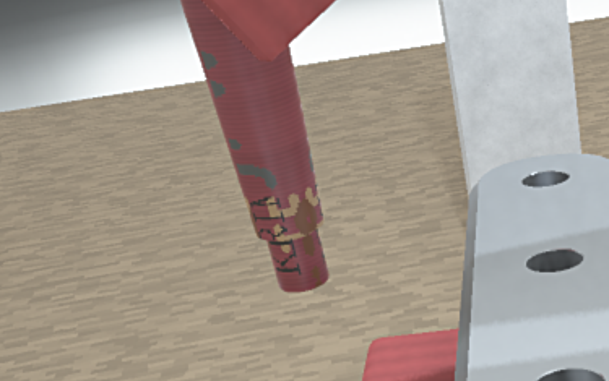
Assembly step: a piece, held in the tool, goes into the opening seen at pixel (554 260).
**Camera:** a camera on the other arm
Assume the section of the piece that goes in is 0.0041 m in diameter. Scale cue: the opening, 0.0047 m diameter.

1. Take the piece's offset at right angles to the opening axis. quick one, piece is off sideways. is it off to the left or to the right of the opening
to the left
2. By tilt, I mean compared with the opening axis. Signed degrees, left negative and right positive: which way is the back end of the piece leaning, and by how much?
-1.5°
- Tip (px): (304,282)
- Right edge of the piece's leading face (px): (329,277)
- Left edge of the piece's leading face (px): (279,286)
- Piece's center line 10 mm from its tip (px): (274,164)
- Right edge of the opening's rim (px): (582,255)
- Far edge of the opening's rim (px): (549,249)
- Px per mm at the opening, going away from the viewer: 5.0
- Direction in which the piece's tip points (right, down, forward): [0.14, 0.89, 0.44]
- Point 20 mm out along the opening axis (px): (524,9)
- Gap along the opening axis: 1.0 mm
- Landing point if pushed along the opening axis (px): (307,293)
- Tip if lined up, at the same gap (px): (553,248)
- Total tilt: 1.6°
